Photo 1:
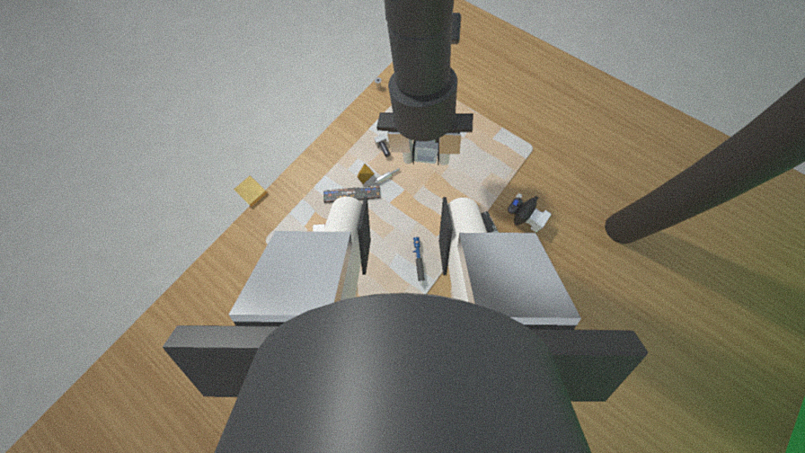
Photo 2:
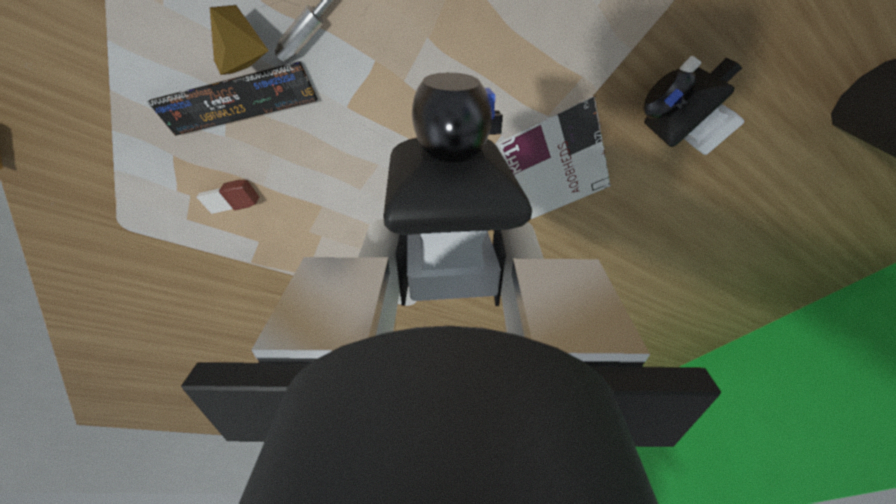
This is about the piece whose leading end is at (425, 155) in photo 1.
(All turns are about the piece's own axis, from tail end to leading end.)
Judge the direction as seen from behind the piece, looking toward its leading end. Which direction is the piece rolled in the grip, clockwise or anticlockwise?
anticlockwise
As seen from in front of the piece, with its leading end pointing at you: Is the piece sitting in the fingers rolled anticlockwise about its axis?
no
